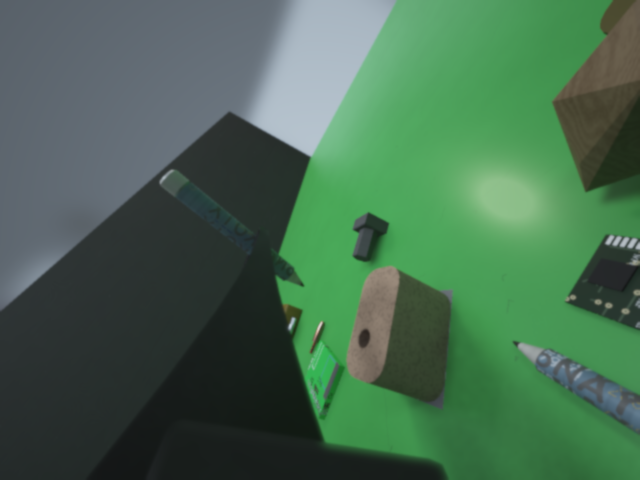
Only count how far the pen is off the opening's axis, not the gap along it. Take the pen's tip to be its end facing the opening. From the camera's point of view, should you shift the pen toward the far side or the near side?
The near side
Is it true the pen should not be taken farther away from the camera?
Yes
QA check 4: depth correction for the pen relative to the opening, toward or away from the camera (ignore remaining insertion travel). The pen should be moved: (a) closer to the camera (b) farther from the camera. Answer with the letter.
a
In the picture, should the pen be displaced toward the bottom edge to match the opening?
Yes
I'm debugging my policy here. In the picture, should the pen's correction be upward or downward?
Downward
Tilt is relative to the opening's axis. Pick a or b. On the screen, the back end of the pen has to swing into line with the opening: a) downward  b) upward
a
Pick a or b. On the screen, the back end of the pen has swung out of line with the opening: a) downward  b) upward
b
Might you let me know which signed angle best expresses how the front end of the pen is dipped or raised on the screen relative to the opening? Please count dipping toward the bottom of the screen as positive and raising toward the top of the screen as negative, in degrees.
+13°
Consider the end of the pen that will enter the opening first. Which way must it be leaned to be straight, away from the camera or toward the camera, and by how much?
Toward the camera, 8°
